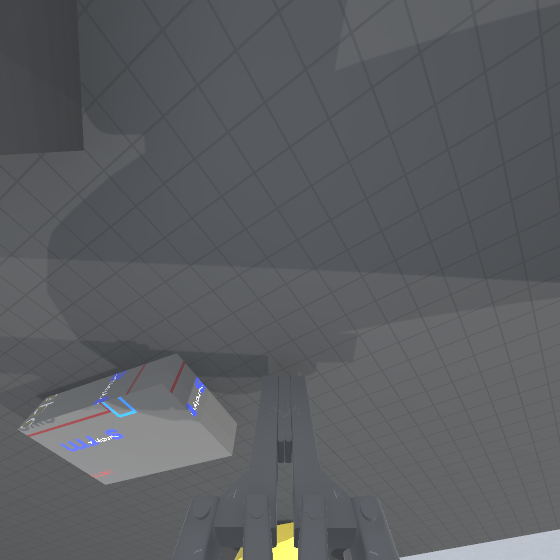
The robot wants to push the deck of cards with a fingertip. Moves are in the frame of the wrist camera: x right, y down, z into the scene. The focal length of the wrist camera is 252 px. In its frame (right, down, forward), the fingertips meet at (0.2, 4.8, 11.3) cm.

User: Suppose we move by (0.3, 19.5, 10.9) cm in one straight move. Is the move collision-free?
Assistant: No

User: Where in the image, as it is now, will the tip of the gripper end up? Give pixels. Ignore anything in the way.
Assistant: (285, 556)
